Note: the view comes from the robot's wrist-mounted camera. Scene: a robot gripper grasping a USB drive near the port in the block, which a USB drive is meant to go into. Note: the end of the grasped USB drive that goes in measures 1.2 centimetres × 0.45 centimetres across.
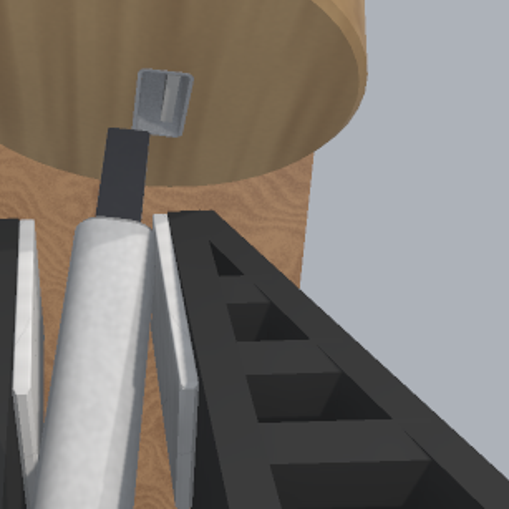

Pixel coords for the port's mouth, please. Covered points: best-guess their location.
(161, 104)

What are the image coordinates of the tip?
(127, 159)

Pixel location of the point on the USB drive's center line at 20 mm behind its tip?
(106, 326)

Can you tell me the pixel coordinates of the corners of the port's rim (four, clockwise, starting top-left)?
(142, 70), (190, 75), (178, 135), (135, 130)

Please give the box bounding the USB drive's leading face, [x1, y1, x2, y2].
[106, 125, 150, 190]

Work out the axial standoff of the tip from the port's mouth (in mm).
5.5

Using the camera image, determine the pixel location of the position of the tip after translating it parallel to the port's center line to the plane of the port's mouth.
(132, 118)

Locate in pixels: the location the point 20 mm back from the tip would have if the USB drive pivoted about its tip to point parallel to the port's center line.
(105, 333)

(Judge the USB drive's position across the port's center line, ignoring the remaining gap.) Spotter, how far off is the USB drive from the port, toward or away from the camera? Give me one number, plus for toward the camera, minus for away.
-3.6 mm

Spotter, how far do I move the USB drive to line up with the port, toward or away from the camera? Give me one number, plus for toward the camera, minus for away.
+3.6 mm

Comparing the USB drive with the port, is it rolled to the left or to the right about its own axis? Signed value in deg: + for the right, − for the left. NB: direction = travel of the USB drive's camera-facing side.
-1

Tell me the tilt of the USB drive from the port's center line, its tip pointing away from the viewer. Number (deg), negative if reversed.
6

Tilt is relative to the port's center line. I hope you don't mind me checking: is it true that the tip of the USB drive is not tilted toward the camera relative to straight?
Yes
